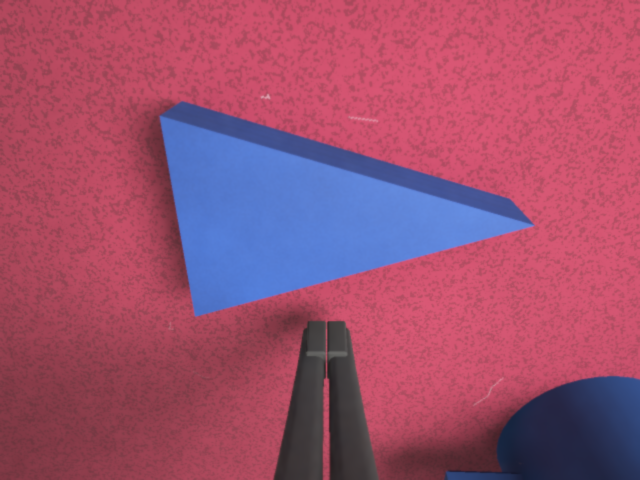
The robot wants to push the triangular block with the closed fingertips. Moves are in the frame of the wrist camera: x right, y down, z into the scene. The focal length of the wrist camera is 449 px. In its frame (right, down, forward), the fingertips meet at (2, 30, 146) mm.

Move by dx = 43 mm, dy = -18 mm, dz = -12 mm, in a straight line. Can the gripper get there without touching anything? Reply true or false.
true
